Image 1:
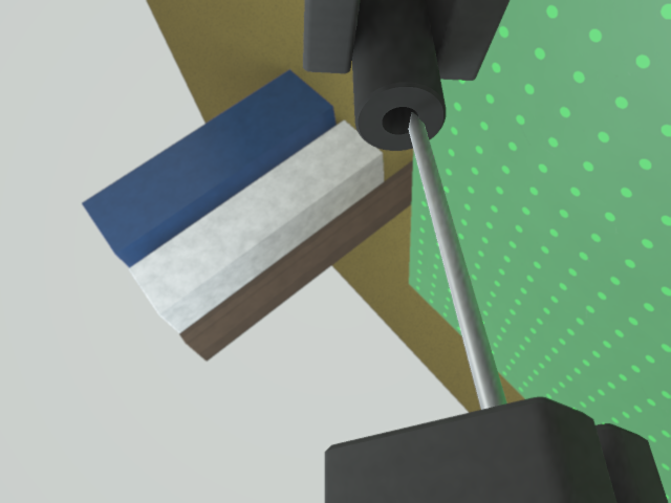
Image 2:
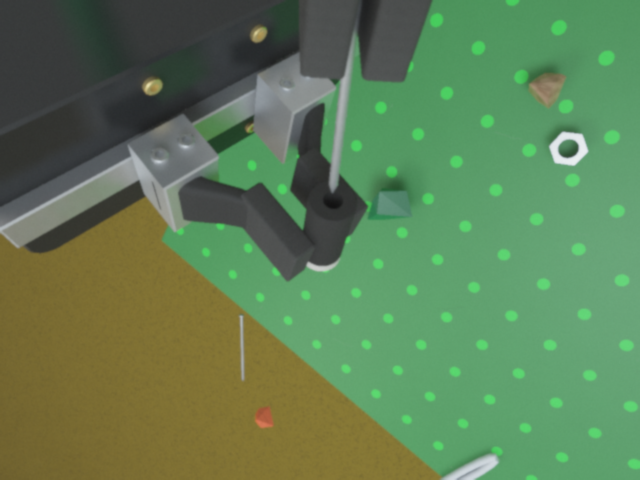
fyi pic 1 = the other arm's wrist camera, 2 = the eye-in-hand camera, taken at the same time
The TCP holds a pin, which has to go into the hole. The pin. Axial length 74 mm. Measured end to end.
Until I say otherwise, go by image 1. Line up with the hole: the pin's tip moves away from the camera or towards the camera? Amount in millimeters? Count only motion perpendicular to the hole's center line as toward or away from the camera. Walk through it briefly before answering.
Image 1: leading end at (412, 112), hole at (400, 121)
Image 2: leading end at (332, 192), hole at (332, 200)
Let g be the gap along the axis, d the offset away from image 1's camera, and s the offset to the right in image 1
s ≈ 1.8 mm
In image 1 it looks -0.8 mm out along the axis: 0.69 g + 0.72 d - 0.01 s = -0.8
In image 2 it looks -0.6 mm across the axis (right is positive): 0.94 d + 0.35 s = -0.6
Solving: g = 0.2 mm, d = -1.3 mm
=> Away, 1.3 mm
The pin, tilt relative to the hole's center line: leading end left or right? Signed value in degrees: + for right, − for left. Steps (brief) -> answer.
Leading end at (412, 112)
30 mm back along its center line: (463, 297)
If it were straight, that would be at (440, 316)
The difference has a component of 25.0 px right
At about 10.2 px/mm, that's 25.0 / 10.2 = 2.5 mm
Its tail end leans asin(2.5 / 30) = 5° that way, so its leading end points left
=> -5
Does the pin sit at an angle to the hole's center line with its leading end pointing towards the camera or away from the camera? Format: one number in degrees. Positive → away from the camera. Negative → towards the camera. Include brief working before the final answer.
If it were straight, the pin would be seen about 43° from end-on
It's seen about 37° from end-on
Its tail end leans 43 - 37 = 6° towards the camera, so its leading end points away from the camera
=> 6
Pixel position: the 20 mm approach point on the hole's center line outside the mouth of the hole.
(414, 242)
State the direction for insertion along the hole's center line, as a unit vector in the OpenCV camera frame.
[-0.01, -0.85, 0.53]
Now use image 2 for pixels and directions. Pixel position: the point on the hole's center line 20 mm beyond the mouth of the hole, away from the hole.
(344, 150)
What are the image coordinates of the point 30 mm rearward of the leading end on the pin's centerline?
(344, 95)
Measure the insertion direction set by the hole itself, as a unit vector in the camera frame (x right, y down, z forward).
[-0.10, 0.45, 0.89]
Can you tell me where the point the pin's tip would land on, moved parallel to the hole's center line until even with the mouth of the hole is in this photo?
(332, 192)
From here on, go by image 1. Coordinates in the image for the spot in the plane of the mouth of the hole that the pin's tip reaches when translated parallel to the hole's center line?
(412, 112)
